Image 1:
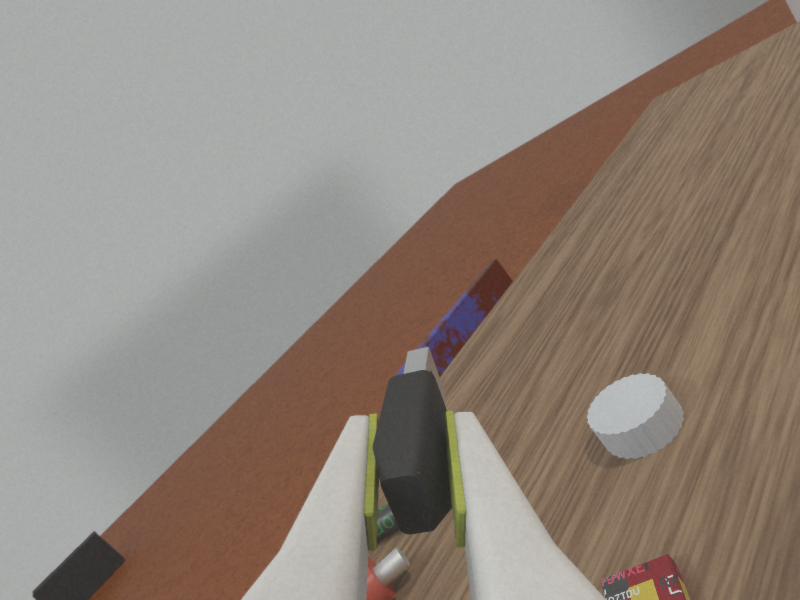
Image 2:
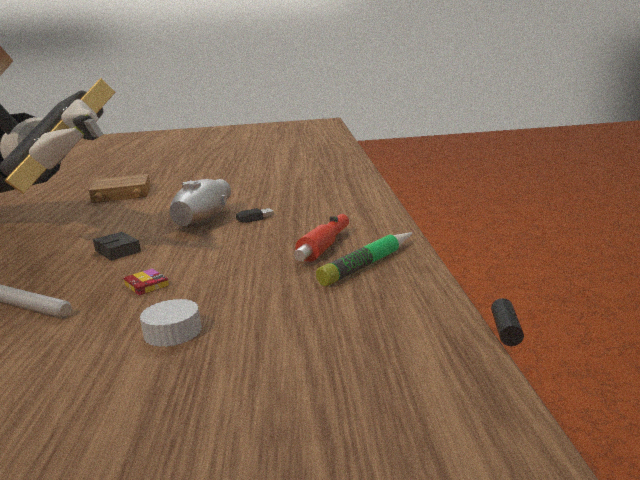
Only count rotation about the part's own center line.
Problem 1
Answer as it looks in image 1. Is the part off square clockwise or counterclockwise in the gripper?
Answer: Counterclockwise
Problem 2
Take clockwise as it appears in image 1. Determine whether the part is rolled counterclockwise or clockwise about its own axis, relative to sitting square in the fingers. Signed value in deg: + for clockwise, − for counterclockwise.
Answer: -16
